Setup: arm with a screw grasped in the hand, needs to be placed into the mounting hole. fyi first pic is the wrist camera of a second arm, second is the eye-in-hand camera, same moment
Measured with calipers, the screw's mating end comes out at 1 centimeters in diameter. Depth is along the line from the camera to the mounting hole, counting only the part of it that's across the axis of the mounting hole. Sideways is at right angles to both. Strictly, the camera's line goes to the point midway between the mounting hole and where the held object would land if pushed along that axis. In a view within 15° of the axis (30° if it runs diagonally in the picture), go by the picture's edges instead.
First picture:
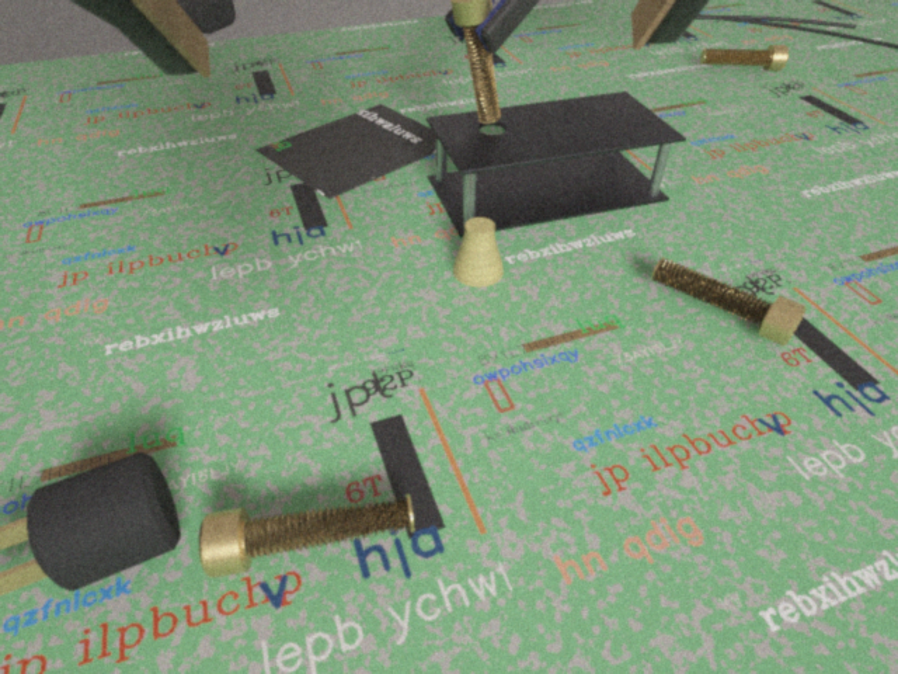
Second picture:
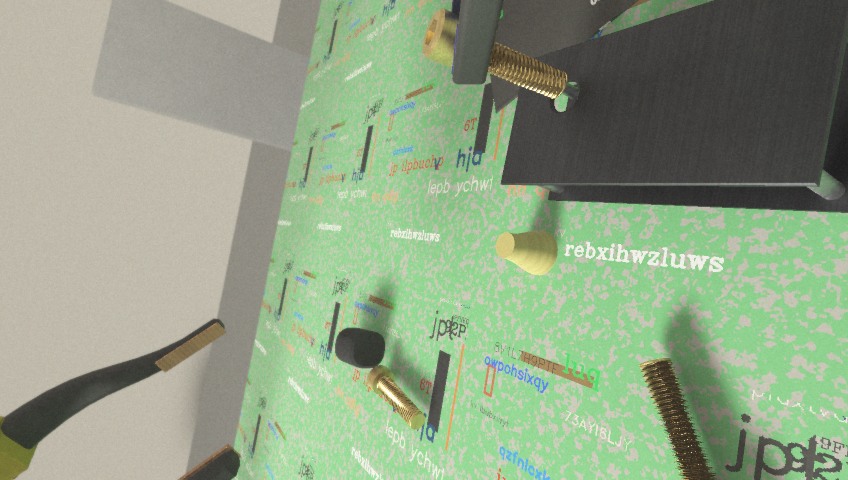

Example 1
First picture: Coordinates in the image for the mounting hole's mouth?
(492, 127)
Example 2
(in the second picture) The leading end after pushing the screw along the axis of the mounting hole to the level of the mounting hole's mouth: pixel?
(564, 88)
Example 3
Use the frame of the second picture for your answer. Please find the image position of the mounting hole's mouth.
(564, 95)
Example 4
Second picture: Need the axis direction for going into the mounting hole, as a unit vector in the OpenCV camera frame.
[0.83, 0.18, 0.53]
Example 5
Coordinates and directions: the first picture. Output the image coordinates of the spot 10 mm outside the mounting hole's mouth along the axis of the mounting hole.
(493, 105)
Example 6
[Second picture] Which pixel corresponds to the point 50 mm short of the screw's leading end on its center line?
(434, 33)
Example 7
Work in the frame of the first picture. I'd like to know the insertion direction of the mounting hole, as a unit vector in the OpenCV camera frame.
[0.00, 0.72, 0.69]
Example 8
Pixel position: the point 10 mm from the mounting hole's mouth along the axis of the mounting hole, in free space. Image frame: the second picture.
(545, 85)
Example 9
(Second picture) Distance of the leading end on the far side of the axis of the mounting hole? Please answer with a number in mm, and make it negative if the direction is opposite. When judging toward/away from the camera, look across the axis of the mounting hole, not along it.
+1.6
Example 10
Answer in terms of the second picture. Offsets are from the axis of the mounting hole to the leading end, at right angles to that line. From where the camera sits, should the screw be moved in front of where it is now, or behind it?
in front
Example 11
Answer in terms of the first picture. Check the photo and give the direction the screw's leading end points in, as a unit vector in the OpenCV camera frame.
[0.20, 0.68, 0.70]
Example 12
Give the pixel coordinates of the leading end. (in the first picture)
(489, 118)
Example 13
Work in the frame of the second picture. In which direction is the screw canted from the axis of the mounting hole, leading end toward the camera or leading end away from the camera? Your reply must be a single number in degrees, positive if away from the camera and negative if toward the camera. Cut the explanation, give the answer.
-11
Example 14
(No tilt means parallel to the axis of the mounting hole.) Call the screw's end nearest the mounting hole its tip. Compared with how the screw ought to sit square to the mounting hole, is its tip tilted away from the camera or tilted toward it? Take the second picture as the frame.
Toward it
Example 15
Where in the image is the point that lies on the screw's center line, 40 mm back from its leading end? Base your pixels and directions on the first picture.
(474, 23)
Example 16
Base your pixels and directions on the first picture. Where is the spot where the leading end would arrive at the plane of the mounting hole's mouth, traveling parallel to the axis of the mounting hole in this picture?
(489, 125)
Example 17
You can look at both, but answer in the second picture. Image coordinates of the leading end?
(558, 85)
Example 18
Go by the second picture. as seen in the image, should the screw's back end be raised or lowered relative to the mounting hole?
it should be raised.
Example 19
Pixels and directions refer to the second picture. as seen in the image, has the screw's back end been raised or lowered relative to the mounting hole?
it's been lowered.
